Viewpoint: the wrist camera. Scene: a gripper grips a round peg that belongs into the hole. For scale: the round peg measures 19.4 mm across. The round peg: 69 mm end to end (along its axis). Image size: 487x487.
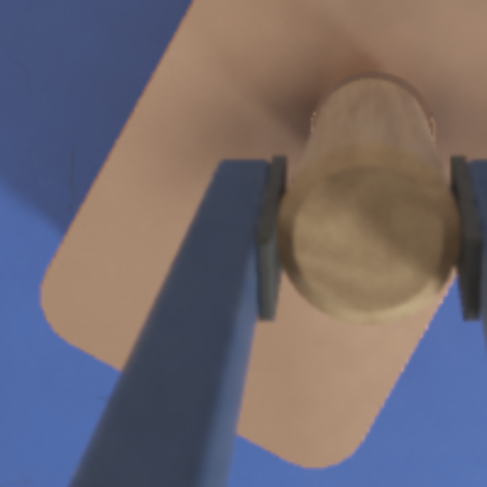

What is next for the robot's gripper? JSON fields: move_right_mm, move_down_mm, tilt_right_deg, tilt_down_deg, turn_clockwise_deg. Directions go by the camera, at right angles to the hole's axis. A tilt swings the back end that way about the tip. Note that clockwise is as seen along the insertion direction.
{"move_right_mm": 0.2, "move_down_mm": 0.3, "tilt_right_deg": 0, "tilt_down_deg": 0, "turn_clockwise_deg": 0}
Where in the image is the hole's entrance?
[372, 133]
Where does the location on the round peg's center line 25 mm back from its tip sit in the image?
[370, 160]
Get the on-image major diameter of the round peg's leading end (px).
89
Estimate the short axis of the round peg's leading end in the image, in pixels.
87
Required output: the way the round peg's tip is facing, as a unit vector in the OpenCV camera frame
[0.01, -0.05, 1.00]
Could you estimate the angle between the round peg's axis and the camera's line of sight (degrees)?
9.0
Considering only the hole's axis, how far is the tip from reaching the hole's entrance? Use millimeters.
Hard to tell when looking along the axis: probably 0 to 15 mm. A look from the side would help.
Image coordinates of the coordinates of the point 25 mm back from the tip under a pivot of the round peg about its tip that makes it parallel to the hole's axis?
[371, 160]
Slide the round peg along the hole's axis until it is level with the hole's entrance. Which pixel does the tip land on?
[371, 131]
